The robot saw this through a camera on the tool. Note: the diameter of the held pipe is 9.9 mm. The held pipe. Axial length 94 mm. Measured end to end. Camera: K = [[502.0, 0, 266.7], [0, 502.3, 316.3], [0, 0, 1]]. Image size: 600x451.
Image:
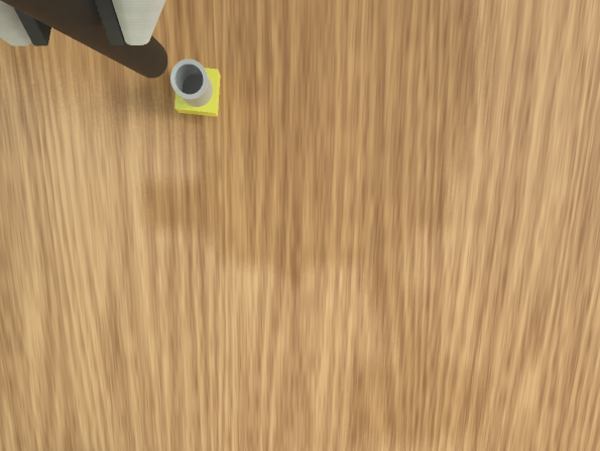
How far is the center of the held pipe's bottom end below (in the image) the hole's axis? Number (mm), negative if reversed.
2
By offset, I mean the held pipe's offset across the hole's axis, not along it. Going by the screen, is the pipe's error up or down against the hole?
The error is down on the screen.
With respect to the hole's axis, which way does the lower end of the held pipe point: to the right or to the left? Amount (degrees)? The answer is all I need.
left, 1 degree
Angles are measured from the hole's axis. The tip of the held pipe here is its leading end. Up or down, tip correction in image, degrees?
Down 5°
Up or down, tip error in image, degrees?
Up 5°
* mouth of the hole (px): (189, 79)
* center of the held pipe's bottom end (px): (150, 59)
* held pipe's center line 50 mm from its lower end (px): (103, 24)
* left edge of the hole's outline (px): (175, 79)
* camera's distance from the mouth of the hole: 20.1 cm
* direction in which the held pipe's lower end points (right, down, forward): [-0.04, -0.35, 0.94]
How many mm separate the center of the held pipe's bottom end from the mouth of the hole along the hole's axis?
Unclear when looking along the axis: probably 21 to 42 mm. A side view would settle it.
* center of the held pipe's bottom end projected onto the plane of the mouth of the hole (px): (173, 84)
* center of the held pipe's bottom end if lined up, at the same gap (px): (170, 52)
